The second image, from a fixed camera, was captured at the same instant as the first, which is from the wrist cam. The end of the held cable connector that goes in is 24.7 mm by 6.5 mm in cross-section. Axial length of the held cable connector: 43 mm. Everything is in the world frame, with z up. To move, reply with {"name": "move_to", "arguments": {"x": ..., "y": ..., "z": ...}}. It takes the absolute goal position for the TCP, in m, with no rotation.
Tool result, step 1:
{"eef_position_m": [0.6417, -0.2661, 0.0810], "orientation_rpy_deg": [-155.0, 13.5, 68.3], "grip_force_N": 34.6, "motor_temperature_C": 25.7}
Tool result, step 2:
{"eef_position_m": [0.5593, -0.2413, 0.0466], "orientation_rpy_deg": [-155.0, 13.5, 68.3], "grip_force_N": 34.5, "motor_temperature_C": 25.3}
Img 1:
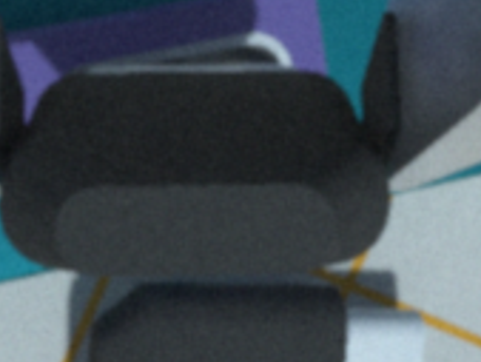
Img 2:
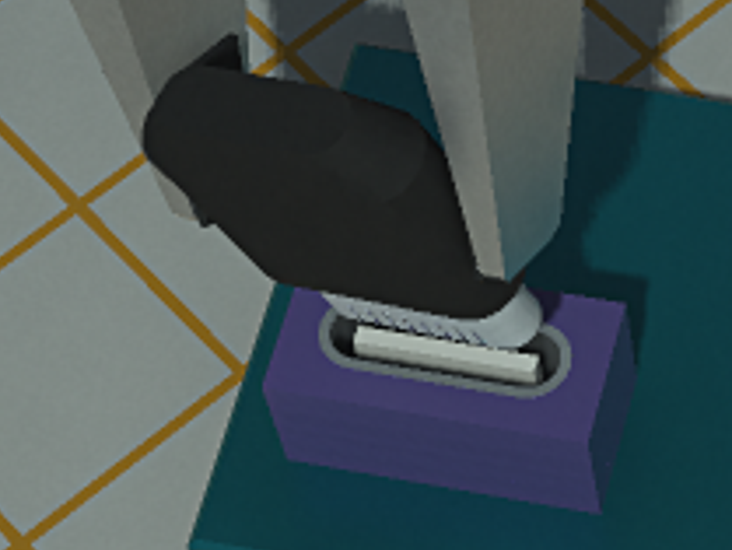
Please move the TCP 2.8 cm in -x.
{"name": "move_to", "arguments": {"x": 0.5313, "y": -0.2413, "z": 0.0466}}
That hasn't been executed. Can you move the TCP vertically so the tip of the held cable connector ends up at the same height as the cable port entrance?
{"name": "move_to", "arguments": {"x": 0.5593, "y": -0.2413, "z": 0.0384}}
